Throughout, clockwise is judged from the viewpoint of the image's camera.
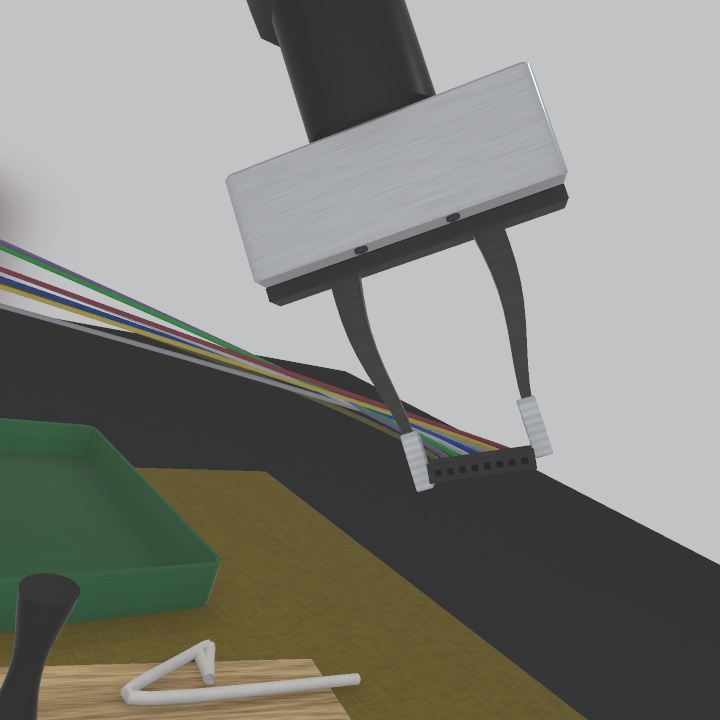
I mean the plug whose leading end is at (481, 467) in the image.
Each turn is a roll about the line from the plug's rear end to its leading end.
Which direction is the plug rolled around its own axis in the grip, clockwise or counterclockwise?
clockwise
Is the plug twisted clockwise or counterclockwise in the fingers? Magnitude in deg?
8° clockwise
